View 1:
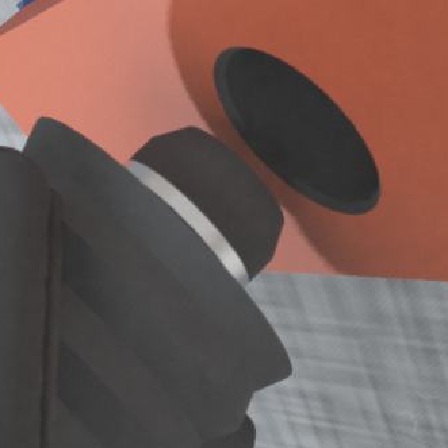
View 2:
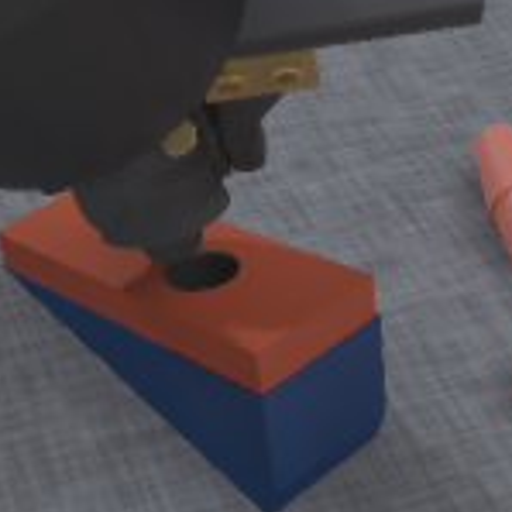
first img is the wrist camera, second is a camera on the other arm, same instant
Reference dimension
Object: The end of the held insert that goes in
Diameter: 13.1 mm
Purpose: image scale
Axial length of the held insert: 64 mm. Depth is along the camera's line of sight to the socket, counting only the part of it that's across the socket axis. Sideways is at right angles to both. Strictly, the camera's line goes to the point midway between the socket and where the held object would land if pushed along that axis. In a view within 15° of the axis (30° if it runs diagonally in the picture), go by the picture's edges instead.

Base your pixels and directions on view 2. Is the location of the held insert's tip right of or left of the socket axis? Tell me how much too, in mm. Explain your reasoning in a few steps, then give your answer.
Tip at [175, 250], socket at [201, 270]
Gap along the axis ≈ 3.4 mm
Pushed straight in, it lands at [178, 264]
Its miss has a component of 22.0 px left
Scale that way ≈ 4.94 px/mm
Offset = 22.0 / 4.94 = 4.5 mm
So: Left, 4.5 mm
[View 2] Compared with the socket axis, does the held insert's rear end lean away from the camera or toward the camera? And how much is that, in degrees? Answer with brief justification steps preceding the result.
If it were straight, the held insert would be seen about 61° from end-on
It's seen about 65° from end-on
Its rear end leans 65 - 61 = 4° away from the camera, so its tip points toward the camera
So: Away, 4 deg
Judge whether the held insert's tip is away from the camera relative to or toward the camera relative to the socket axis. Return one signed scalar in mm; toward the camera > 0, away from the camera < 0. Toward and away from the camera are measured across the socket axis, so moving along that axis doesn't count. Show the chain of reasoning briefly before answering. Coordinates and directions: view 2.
View 2: tip at [175, 250], socket at [201, 270]
View 1: tip at [233, 176], socket at [293, 132]
Let g be the gap along the axis, d the offset away from view 2's camera, and s the offset to the right in view 2
s ≈ -4.5 mm
In view 2 it looks 5.0 mm out along the axis: 0.87 g + 0.5 d + 0.01 s = 5.0
In view 1 it looks -0.8 mm across the axis (down is positive): -0.81 d - 0.59 s = -0.8
Solving: g = 3.3 mm, d = 4.3 mm
So: -4.3
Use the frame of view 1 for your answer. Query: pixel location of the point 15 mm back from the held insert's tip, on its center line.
[94, 312]
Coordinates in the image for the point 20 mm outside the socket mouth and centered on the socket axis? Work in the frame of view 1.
[100, 318]
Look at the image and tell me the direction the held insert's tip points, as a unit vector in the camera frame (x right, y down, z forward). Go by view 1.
[0.71, -0.68, 0.19]
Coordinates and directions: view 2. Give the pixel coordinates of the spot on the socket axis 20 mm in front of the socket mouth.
[186, 180]
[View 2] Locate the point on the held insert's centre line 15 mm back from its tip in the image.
[155, 183]
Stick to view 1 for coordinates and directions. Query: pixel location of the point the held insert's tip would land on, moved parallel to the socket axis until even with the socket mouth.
[262, 148]
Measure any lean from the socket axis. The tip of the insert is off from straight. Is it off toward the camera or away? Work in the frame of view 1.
toward
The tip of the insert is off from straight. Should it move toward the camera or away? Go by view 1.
away
